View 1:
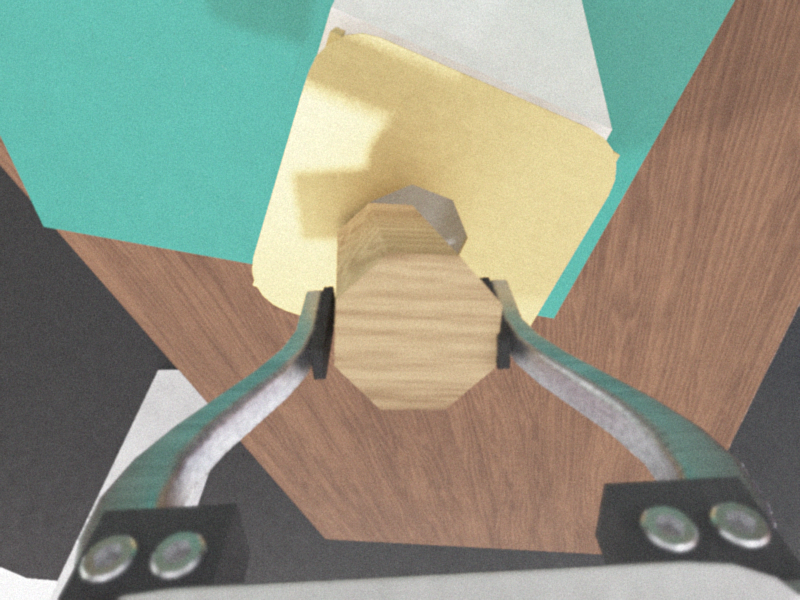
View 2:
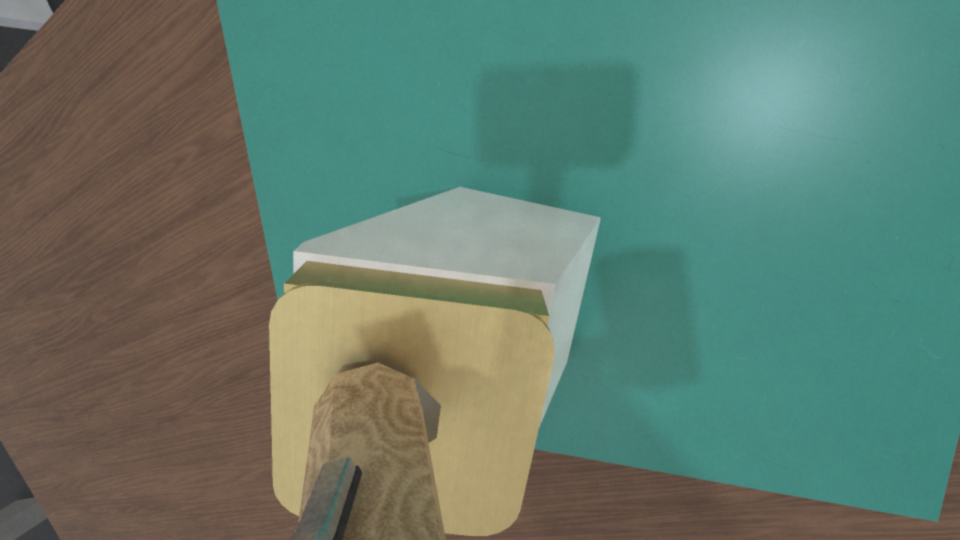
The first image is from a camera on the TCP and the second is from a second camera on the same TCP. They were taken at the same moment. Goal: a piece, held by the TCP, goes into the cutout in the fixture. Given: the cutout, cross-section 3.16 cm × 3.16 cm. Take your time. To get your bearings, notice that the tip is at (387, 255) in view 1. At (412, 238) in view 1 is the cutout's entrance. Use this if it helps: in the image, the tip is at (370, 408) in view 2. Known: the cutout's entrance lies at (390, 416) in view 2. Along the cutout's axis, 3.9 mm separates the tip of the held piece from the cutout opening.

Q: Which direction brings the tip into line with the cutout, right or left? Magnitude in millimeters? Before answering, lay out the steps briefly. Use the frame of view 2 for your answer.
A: Tip at (370, 408), cutout at (390, 416)
Gap along the axis ≈ 3.9 mm
Pushed straight in, it lands at (372, 400)
Its miss has a component of 21.7 px left
Scale that way ≈ 3.13 px/mm
Offset = 21.7 / 3.13 = 6.9 mm
So: right, 6.9 mm
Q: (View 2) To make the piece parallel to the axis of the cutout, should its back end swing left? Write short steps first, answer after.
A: Tip at (370, 408)
30 mm back along its center line: (372, 483)
If it were straight, that would be at (345, 482)
The difference has a component of 26.3 px right
At about 3.96 px/mm, that's 26.3 / 3.96 = 6.6 mm
Its back end leans asin(6.6 / 30) = 13° that way, so its tip points left
So: yes
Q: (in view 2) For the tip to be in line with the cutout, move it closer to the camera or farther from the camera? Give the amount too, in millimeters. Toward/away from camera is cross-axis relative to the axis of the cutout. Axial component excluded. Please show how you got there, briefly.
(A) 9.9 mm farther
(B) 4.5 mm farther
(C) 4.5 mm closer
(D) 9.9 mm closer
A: View 2: tip at (370, 408), cutout at (390, 416)
View 1: tip at (387, 255), cutout at (412, 238)
Let g be the gap along the axis, d the offset away from view 2's camera, and s the offset to the right in view 2
s ≈ -6.9 mm
In view 2 it looks -1.2 mm out along the axis: 0.64 g + 0.77 d + 0.03 s = -1.2
In view 1 it looks -7.8 mm across the axis (right is positive): 0.8 d + 0.61 s = -7.8
Solving: g = 3.8 mm, d = -4.5 mm
So: B
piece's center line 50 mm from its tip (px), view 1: (407, 305)
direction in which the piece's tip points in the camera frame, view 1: [-0.10, -0.30, 0.95]
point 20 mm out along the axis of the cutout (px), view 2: (378, 462)
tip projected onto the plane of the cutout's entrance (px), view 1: (387, 249)
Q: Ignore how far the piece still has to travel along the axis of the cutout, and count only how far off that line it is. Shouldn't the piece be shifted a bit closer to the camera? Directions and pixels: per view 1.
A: Yes
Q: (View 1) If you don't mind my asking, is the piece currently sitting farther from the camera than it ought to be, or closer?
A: farther
